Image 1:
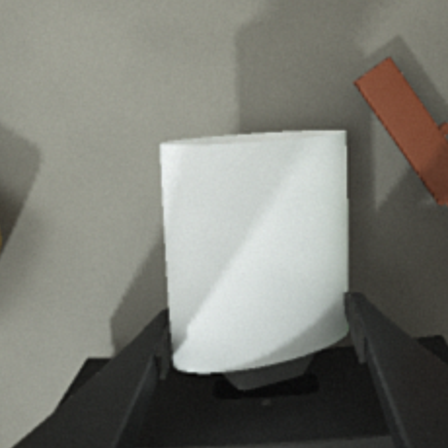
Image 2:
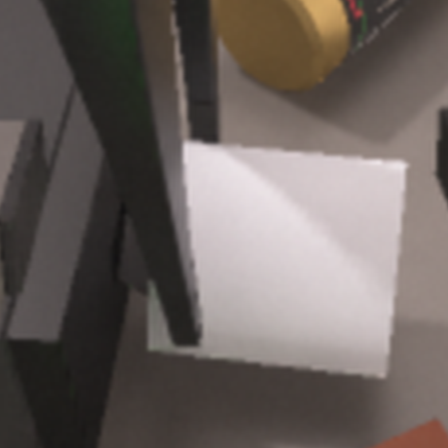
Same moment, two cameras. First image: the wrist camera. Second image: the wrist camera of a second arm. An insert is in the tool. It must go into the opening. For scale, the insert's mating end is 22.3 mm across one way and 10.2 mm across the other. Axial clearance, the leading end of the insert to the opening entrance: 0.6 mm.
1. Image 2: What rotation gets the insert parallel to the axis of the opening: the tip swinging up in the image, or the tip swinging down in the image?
down

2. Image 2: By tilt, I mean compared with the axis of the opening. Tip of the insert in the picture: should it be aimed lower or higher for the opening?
lower

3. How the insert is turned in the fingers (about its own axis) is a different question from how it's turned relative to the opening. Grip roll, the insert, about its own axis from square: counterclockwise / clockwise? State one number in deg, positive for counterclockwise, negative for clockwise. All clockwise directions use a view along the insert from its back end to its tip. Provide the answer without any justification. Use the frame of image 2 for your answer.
30

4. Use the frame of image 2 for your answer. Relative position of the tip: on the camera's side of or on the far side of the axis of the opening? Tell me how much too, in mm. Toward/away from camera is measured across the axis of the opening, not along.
far side, 2 mm

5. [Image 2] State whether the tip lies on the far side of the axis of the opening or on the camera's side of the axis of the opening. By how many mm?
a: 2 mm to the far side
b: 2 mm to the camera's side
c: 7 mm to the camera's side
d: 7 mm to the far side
a

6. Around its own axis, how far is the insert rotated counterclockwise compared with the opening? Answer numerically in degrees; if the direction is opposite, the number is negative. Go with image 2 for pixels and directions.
29

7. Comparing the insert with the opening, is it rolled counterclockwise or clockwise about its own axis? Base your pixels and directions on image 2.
counterclockwise

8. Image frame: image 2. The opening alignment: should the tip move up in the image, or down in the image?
up

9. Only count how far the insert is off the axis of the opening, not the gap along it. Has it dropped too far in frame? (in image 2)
Yes

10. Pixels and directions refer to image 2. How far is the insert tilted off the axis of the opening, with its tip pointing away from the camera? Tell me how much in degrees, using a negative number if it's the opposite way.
1
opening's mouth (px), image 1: (266, 384)
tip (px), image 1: (266, 376)
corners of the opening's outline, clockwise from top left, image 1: (217, 376), (316, 370), (319, 392), (213, 399)
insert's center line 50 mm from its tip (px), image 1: (259, 166)
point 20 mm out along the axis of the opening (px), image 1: (259, 305)
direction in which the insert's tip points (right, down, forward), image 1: [0.03, 1.00, -0.02]
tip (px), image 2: (127, 239)
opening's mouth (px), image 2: (123, 230)
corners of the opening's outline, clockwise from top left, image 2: (129, 170), (135, 205), (116, 291), (109, 257)
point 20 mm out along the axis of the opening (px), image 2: (218, 235)
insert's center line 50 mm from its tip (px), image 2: (364, 265)
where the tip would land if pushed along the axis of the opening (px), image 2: (124, 239)
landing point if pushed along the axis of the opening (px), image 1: (266, 378)
